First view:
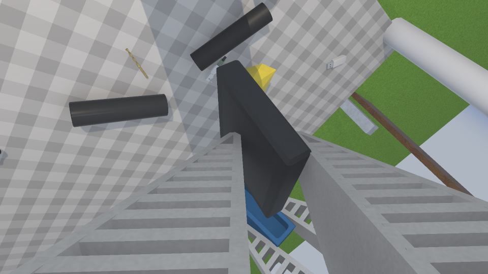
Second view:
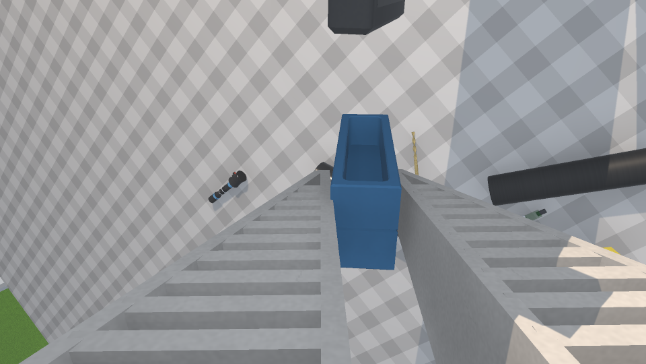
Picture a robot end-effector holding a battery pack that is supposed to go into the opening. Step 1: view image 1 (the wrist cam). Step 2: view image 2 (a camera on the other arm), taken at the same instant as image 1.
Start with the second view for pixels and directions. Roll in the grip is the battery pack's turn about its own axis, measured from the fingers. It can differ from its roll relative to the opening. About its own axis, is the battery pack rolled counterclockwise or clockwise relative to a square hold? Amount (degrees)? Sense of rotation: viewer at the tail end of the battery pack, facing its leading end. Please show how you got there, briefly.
Across its leading end, its midline runs from (359, 23) to (385, 24)
Square in the fingers, that would run from (362, 23) to (382, 25)
So it's rolled about 30° counterclockwise
So: Counterclockwise, 30°
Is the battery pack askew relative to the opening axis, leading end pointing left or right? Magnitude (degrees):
Left, 1°
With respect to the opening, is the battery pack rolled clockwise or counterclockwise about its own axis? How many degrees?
Clockwise, 14°
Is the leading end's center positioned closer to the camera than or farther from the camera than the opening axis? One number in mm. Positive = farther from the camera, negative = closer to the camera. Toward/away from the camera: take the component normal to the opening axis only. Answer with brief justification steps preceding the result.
The second view: leading end at (372, 24), opening at (365, 142)
The first view: leading end at (249, 176), opening at (254, 203)
Let g be the gap along the axis, d the offset away from the second view's camera, and s the offset to the right in the second view
s ≈ 0.6 mm
In the second view it looks 30.2 mm out along the axis: 0.93 g + 0.37 d = 30.2
In the first view it looks -4.8 mm across the axis (right is positive): -0.82 d + 0.57 s = -4.8
Solving: g = 30.0 mm, d = 6.3 mm
So: 6.3
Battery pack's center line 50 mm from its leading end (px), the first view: (257, 122)
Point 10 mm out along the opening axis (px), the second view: (366, 107)
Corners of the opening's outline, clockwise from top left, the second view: (349, 115), (380, 116), (389, 181), (342, 179)
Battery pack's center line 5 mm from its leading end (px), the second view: (373, 3)
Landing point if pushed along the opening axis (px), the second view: (367, 134)
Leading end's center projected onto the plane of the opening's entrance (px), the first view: (247, 195)
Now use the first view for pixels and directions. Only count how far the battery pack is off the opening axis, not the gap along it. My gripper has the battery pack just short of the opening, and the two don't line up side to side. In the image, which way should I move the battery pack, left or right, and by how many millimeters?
Right, 4.6 mm
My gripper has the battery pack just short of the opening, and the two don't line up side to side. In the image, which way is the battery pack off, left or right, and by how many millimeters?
Left, 4.6 mm
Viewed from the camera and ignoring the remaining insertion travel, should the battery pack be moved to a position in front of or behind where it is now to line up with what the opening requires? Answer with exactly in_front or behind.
in_front
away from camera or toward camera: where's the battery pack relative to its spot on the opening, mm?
away from camera, 4.3 mm
